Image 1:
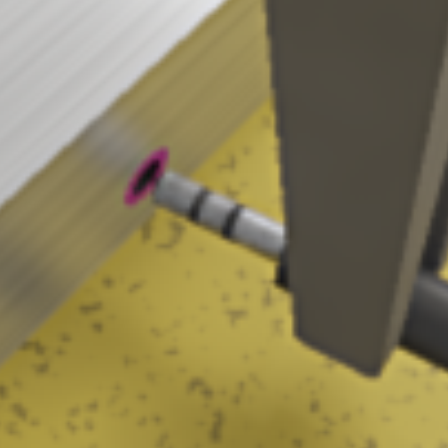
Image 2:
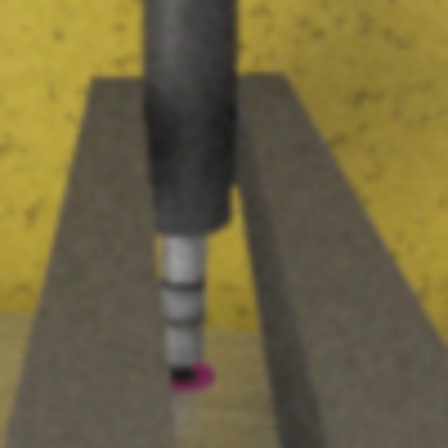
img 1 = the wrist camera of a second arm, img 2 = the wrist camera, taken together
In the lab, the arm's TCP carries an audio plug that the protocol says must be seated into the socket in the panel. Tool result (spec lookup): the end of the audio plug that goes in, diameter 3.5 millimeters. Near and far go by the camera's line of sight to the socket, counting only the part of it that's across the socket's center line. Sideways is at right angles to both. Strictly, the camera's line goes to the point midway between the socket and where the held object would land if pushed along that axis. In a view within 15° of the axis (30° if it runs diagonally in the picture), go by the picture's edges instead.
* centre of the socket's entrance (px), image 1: (146, 176)
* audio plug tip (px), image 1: (158, 185)
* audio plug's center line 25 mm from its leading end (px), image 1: (406, 305)
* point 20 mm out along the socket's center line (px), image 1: (322, 303)
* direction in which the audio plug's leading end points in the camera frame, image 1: [-0.83, -0.34, 0.44]
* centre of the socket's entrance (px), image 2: (174, 372)
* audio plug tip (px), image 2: (181, 358)
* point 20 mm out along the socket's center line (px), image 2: (212, 154)
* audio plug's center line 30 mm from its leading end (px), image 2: (190, 31)
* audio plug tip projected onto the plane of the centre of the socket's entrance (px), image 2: (178, 374)
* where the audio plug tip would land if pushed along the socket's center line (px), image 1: (145, 176)
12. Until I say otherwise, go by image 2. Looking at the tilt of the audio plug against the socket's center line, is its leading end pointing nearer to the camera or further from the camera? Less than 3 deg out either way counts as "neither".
further
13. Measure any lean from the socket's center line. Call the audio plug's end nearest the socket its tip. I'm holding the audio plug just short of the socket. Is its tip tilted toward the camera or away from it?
Away from the camera.
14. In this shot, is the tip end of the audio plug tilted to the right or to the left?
It's tilted to the right.
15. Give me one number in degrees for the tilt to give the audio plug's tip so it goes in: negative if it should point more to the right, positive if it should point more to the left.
+6°
